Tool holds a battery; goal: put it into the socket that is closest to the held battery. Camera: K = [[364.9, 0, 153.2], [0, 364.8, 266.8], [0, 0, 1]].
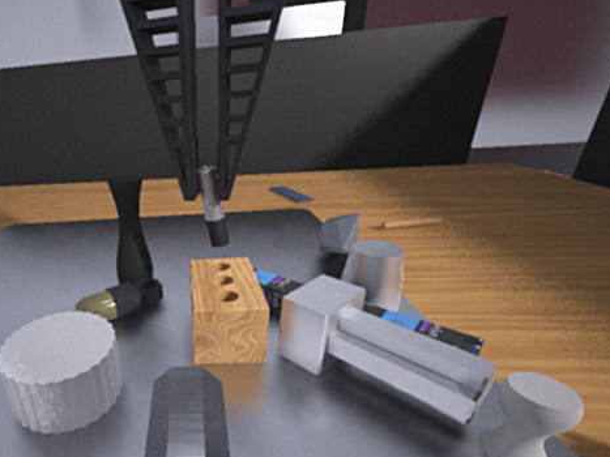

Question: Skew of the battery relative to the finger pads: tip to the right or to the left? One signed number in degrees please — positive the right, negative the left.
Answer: 11

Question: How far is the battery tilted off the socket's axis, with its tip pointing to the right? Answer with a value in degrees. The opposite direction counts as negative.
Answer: 11

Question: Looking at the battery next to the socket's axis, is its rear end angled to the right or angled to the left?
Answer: left

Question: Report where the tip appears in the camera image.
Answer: (220, 244)

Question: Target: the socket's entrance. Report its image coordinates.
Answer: (219, 266)

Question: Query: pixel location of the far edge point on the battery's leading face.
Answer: (220, 241)

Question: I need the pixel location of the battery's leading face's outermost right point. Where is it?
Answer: (229, 242)

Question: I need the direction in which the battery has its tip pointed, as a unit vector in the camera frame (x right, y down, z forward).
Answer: [0.25, 0.89, 0.38]

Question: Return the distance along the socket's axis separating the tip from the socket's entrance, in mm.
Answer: 13.8 mm

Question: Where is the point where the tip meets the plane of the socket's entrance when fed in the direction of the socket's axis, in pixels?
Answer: (220, 265)
